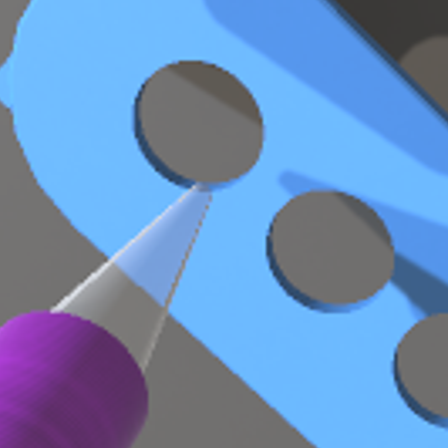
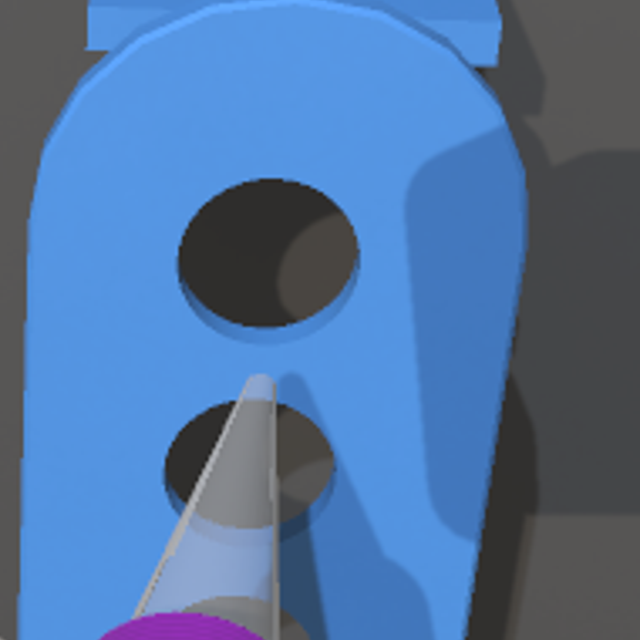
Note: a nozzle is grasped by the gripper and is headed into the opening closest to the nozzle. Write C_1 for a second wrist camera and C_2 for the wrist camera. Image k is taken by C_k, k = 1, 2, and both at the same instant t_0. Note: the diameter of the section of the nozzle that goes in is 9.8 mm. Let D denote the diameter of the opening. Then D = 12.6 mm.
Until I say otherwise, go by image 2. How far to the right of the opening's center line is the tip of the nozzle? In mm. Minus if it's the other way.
-0.9

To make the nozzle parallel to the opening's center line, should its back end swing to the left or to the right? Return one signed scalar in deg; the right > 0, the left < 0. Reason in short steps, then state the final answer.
Leading end at x=260, y=386
20 mm back along its center line: x=223, y=553
If it were straight, that would be at x=267, y=546
The difference has a component of 44.0 px to the left
At about 16.83 px/mm, that's 44.0 / 16.83 = 2.6 mm
Its back end leans asin(2.6 / 20) = 7° that way, so its leading end points to the right
So: 7

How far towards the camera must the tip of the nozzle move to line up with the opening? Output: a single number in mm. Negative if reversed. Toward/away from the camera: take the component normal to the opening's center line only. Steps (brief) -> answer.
Image 2: leading end at x=260, y=386, opening at x=268, y=263
Image 1: leading end at x=201, y=194, opening at x=198, y=127
Let g be the gap along the axis, d the offset away from image 2's camera, and s the offset to the right in image 2
s ≈ -0.9 mm
In image 2 it looks 8.0 mm out along the axis: 0.43 g + 0.9 d + 0.01 s = 8.0
In image 1 it looks 4.1 mm across the axis (right is positive): 1.0 d - 0.09 s = 4.1
Solving: g = 10.2 mm, d = 4.0 mm
So: 4.0

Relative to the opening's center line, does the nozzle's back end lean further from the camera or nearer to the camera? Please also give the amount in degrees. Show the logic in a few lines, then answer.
Leading end at x=260, y=386
20 mm back along its center line: x=223, y=553
If it were straight, that would be at x=267, y=546
The difference has a component of 6.6 px further from the camera
At about 14.16 px/mm, that's 6.6 / 14.16 = 0.5 mm
Its back end leans asin(0.5 / 20) = 1° that way, so its leading end points nearer to the camera
So: 1 deg further
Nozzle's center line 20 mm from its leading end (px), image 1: x=130, y=295
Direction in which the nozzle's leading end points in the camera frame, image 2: [0.20, -0.59, 0.78]
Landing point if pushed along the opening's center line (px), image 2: x=258, y=316
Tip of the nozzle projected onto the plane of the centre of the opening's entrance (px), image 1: x=228, y=160
